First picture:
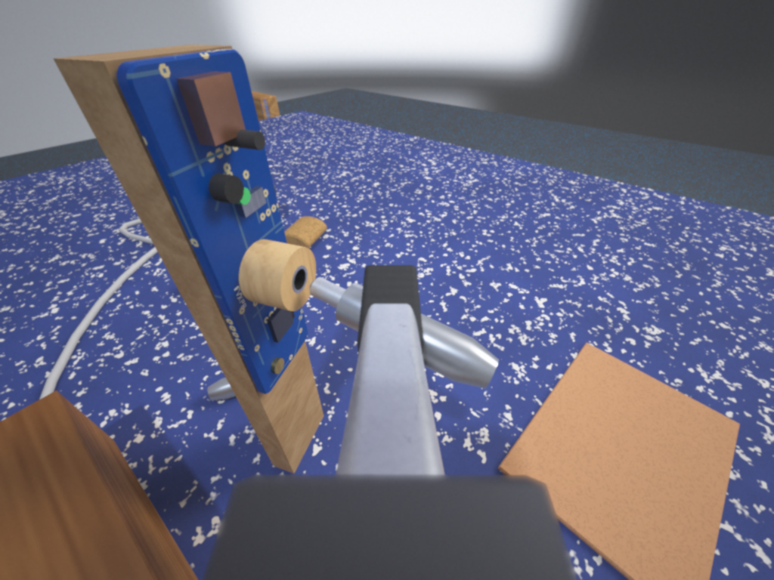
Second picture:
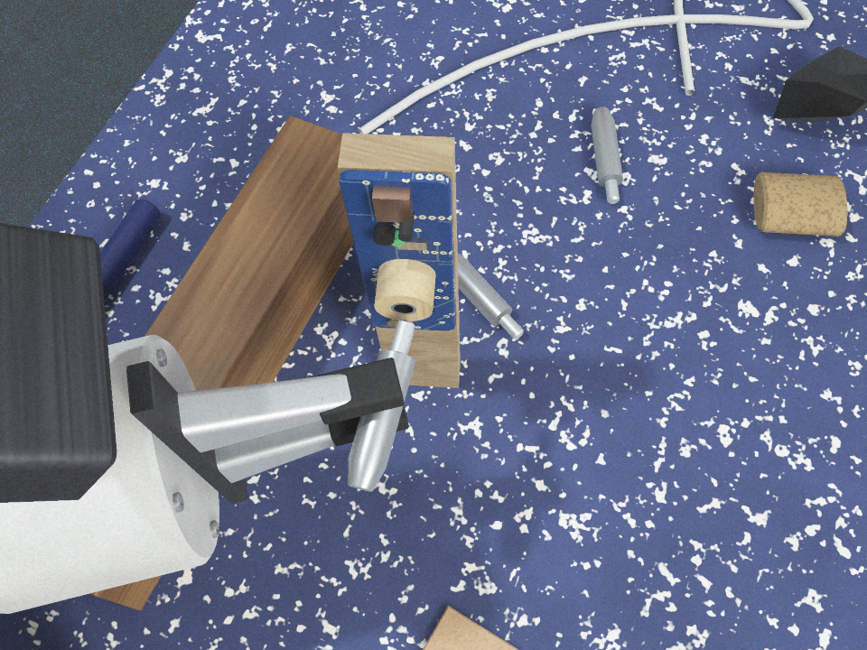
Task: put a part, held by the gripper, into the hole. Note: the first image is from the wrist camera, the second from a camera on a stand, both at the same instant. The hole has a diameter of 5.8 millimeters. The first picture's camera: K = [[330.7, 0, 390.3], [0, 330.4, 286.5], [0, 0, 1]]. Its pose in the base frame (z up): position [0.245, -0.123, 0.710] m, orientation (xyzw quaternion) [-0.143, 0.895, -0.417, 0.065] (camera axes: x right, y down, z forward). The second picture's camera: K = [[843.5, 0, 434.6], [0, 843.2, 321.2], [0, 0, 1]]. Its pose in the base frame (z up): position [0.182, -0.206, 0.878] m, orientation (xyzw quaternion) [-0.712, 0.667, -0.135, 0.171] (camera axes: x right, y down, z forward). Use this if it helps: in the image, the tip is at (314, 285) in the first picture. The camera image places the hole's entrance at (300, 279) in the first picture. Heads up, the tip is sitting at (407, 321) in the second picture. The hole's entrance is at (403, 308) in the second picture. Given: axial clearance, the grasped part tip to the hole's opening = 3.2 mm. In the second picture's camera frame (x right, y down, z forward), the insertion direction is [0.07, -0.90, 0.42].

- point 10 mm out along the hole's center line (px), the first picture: (334, 286)
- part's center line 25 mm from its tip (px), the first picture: (394, 325)
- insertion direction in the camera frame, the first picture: [-0.95, -0.20, 0.24]
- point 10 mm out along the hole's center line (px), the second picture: (400, 339)
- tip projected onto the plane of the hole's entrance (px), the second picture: (408, 312)
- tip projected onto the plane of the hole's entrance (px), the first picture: (303, 283)
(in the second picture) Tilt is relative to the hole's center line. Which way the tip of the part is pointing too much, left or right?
It points too much to the right.
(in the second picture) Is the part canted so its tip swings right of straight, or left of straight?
Right
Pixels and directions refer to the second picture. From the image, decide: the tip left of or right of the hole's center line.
right
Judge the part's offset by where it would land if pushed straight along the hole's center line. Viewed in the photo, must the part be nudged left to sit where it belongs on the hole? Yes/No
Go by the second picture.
Yes
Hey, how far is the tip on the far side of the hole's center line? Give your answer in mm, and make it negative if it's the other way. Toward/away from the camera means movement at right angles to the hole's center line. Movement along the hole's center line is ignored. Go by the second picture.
2.1
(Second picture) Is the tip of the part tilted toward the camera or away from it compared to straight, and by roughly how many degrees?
Toward the camera, 8.2°
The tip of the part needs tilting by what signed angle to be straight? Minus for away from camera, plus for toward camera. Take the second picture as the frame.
-8.2°
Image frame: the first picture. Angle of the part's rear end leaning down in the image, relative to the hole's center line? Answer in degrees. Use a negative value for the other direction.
12.4
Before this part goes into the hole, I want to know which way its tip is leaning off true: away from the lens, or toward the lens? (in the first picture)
Away from the lens
